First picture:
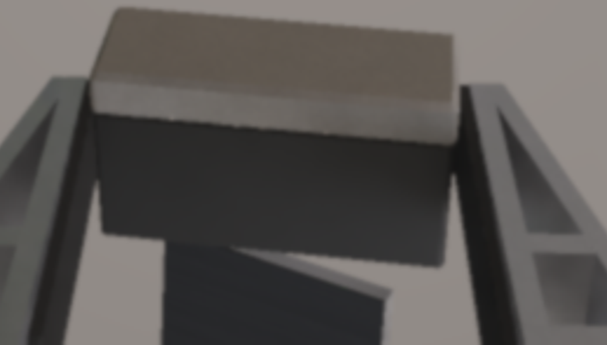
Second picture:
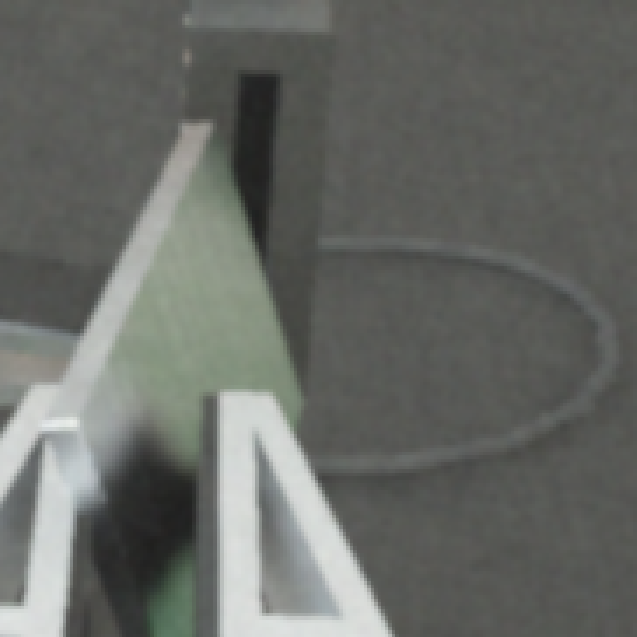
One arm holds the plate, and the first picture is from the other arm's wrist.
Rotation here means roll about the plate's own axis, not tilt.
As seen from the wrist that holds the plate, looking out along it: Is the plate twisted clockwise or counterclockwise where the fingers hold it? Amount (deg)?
counterclockwise, 19 deg
